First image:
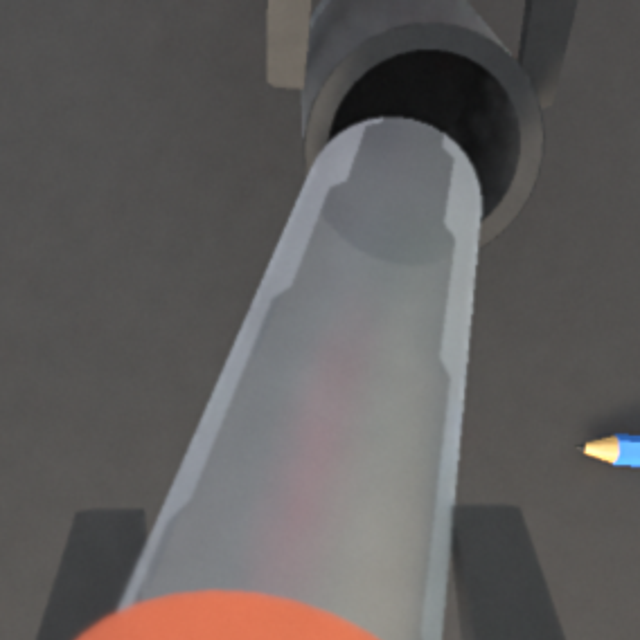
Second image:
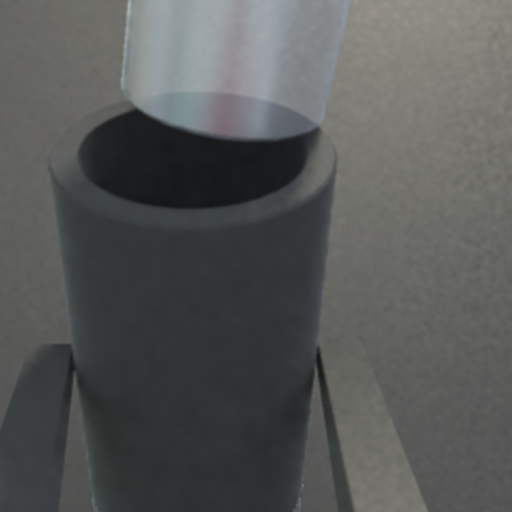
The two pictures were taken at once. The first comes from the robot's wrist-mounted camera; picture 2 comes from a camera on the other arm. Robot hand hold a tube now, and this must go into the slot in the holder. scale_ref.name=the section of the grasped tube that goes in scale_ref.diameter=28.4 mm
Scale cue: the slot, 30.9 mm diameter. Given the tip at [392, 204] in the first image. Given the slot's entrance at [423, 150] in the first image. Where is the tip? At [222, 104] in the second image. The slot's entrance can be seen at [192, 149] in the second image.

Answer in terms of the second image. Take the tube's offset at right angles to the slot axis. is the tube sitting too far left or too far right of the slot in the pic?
too far right

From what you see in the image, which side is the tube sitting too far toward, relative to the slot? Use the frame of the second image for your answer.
The right

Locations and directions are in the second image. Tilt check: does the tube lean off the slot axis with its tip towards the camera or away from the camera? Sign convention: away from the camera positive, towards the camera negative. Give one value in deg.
-5

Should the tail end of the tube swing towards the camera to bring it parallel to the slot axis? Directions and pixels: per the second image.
Yes

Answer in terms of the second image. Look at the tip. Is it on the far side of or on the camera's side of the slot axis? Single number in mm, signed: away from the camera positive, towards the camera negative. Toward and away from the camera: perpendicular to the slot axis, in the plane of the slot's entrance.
8.5
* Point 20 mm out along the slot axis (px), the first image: [435, 182]
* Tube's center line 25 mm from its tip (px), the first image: [377, 262]
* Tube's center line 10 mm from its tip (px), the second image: [233, 31]
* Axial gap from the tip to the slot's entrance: 2.7 mm
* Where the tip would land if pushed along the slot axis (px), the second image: [222, 121]
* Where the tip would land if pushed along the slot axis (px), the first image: [391, 200]
